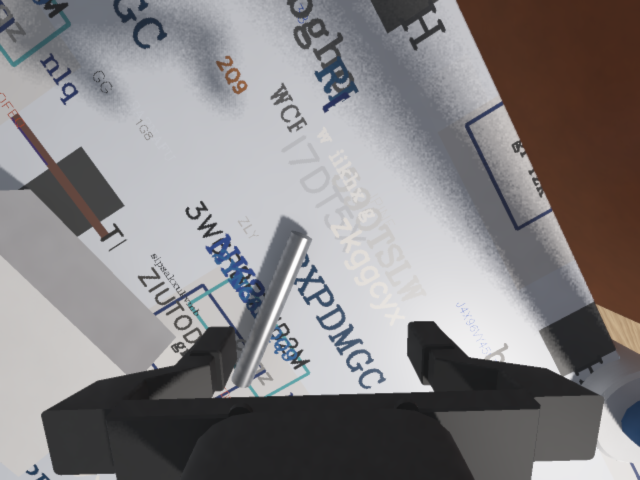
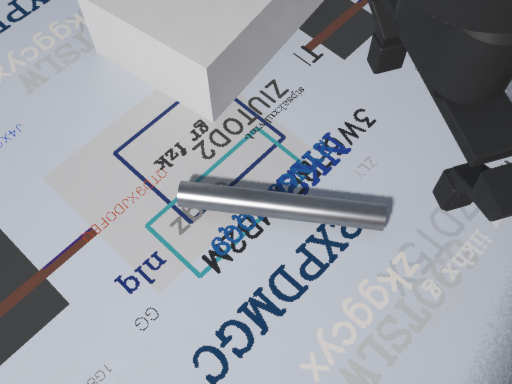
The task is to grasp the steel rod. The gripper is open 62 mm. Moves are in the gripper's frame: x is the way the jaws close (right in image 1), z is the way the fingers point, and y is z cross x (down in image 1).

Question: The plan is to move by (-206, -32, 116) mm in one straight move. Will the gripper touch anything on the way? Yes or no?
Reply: Yes

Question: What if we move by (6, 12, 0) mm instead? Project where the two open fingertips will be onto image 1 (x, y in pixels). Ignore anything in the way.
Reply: (255, 371) and (422, 367)

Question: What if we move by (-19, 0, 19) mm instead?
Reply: (204, 321) and (350, 317)

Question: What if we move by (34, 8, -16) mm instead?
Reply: (331, 390) and (525, 385)

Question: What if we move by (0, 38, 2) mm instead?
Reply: (245, 428) and (402, 424)

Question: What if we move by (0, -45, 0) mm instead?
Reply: (226, 221) and (410, 216)

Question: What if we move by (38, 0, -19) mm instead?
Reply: (345, 372) and (549, 367)

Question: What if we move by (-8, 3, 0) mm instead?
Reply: (214, 352) and (383, 348)

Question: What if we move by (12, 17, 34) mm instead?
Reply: (282, 339) and (411, 336)
